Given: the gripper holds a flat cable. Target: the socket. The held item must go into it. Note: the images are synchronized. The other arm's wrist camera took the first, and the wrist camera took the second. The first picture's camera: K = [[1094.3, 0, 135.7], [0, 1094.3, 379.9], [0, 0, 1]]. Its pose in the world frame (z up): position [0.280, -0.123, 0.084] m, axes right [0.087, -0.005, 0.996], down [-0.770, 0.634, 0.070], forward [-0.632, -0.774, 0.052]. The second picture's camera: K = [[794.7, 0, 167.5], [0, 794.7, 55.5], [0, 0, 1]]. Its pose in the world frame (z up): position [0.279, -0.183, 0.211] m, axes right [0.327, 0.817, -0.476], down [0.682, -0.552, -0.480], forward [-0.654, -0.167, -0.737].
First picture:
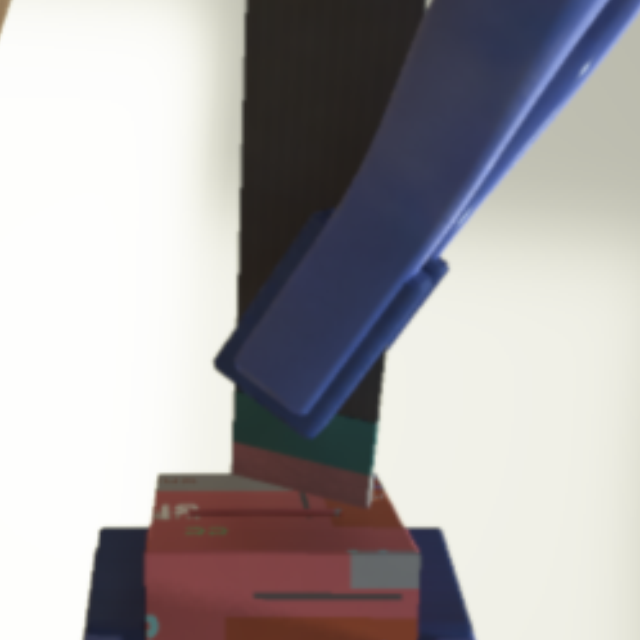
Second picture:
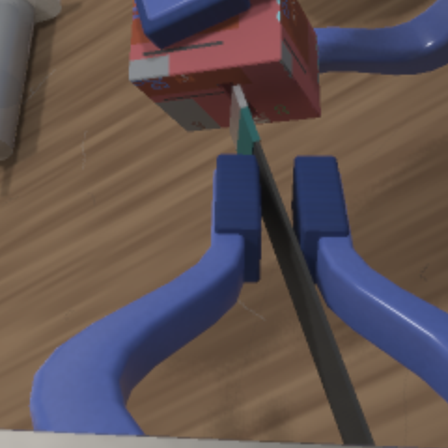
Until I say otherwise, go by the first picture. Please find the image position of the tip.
(299, 488)

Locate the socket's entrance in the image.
(265, 512)

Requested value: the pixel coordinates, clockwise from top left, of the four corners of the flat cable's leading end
(234, 467), (370, 502), (367, 509), (230, 473)

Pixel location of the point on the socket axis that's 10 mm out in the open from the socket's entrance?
(265, 417)

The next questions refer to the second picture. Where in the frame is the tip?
(234, 108)

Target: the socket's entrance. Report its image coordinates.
(240, 101)

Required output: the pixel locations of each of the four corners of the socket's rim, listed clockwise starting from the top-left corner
(219, 84), (230, 83), (259, 116), (248, 117)

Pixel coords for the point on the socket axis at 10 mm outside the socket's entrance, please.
(239, 158)

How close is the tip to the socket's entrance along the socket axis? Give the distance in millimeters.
2.7 mm

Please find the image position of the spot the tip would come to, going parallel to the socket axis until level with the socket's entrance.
(234, 93)

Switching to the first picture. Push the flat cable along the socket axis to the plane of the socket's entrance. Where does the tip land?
(298, 513)

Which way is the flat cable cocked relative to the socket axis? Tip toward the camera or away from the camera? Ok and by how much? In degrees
Away, 19.5°

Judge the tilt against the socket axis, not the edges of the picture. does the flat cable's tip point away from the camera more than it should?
yes

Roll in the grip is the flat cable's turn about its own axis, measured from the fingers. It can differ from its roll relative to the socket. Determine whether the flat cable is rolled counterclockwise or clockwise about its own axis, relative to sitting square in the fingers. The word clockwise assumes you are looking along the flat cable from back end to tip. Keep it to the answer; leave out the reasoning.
Clockwise

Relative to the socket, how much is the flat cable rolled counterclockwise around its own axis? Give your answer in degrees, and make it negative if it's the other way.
-22.6

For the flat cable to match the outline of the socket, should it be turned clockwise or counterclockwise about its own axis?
Counterclockwise
